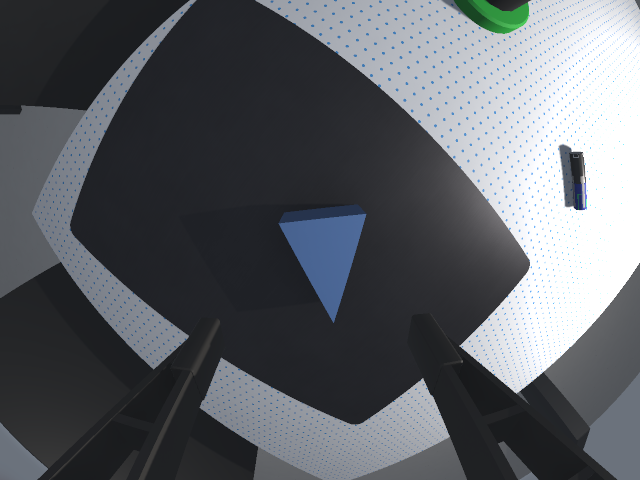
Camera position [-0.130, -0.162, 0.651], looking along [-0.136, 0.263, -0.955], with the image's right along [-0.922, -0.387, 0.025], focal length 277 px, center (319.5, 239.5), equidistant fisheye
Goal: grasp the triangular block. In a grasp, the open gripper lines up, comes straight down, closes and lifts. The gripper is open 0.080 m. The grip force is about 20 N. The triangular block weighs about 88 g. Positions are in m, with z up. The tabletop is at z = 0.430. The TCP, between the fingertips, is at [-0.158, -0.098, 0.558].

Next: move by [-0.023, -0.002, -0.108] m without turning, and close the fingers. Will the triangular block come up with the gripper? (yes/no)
yes

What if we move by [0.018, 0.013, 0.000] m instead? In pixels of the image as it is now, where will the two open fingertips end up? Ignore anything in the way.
[180, 338] and [358, 342]

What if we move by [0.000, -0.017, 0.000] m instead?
[231, 303] and [428, 298]

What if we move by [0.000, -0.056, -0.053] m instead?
[280, 192] and [424, 192]

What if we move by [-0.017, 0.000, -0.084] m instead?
[280, 270] and [392, 268]
